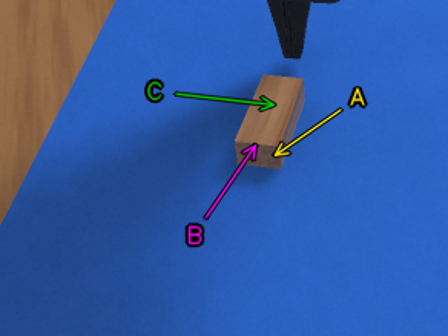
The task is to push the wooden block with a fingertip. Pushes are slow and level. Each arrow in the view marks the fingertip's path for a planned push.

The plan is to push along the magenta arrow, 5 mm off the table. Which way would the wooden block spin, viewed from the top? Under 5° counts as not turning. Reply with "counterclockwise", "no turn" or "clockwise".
no turn
